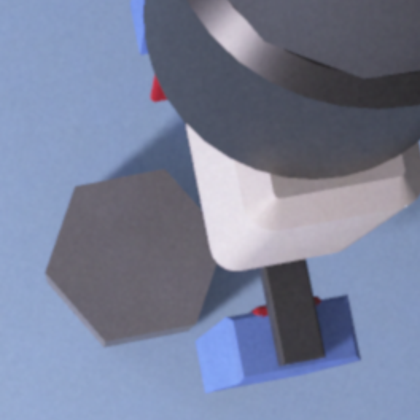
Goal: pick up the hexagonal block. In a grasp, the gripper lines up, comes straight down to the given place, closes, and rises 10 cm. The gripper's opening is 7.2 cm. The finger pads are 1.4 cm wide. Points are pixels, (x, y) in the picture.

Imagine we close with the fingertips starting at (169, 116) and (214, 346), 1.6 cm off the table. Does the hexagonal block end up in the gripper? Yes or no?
No
